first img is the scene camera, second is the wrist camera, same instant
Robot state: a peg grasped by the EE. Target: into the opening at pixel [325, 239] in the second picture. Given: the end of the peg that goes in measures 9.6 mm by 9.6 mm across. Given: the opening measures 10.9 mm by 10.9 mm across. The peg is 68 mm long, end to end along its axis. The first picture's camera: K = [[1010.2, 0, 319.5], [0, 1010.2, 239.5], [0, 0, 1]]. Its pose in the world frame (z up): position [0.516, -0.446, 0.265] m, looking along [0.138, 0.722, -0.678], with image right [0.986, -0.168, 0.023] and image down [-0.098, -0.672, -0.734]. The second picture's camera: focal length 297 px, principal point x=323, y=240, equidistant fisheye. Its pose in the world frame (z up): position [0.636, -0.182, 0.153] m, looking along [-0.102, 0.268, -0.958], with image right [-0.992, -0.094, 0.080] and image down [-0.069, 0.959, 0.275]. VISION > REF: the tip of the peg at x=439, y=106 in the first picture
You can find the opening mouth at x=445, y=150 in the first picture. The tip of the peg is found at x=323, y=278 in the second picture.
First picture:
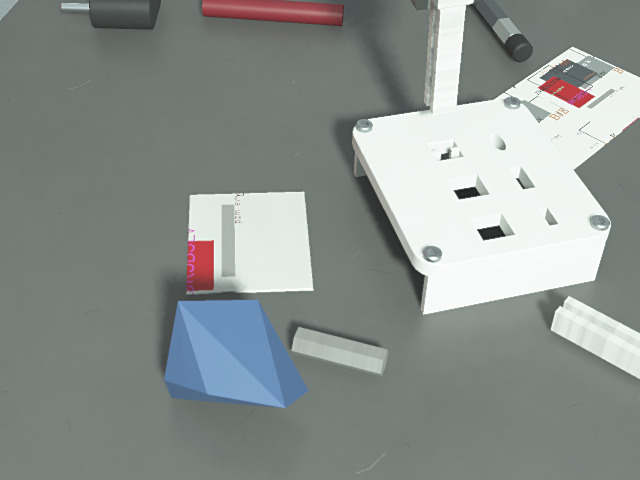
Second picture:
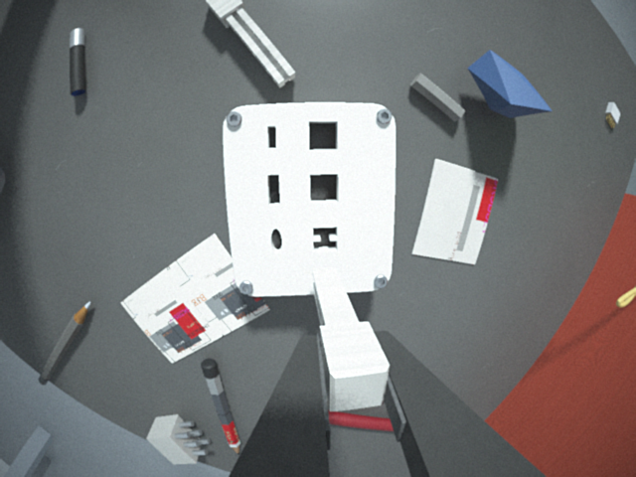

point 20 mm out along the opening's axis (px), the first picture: x=451, y=107
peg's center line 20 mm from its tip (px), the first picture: x=443, y=62
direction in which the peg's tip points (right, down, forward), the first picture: [0.01, 0.73, 0.69]
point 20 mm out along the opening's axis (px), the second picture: x=329, y=253
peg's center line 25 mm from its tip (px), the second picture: x=332, y=305
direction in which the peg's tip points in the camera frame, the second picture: [-0.12, -0.27, 0.95]
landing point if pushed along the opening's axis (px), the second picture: x=322, y=268
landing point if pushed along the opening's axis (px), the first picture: x=436, y=128
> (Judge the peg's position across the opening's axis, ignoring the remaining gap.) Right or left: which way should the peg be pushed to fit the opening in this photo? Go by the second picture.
It should be pushed to the right.
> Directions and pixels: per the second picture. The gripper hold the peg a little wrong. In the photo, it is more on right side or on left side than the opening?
Left side
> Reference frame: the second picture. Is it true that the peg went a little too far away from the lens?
Yes
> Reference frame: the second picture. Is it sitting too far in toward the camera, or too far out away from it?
Too far out away from it
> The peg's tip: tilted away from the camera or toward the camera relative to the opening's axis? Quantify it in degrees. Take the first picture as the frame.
away, 1 deg
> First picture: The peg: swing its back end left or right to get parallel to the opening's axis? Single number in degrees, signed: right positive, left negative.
2
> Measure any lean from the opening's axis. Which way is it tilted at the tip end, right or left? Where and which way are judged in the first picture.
right
